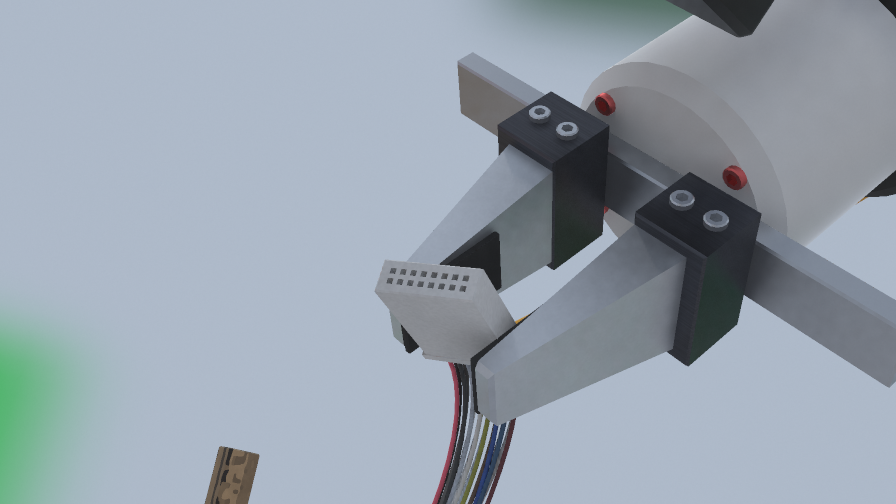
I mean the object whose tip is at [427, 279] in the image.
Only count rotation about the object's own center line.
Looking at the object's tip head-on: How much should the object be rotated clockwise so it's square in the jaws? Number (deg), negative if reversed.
30
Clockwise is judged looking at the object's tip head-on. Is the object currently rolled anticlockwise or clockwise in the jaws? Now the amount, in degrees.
30° anticlockwise
